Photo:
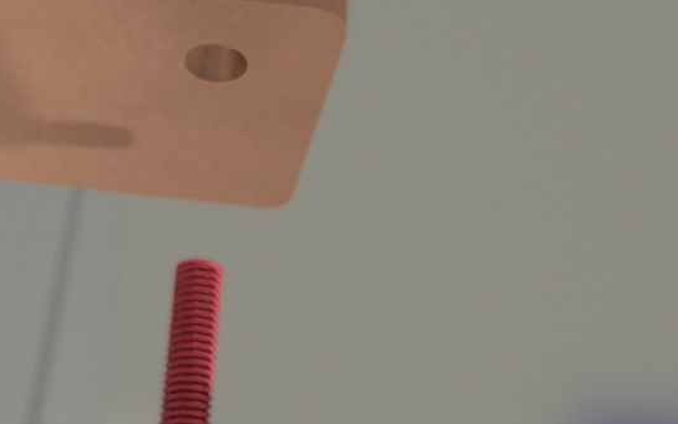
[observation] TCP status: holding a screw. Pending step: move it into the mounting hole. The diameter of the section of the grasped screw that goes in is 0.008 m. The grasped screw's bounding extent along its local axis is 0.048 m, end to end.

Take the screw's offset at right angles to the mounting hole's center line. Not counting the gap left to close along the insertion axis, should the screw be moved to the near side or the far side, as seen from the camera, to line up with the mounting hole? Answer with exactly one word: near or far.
near
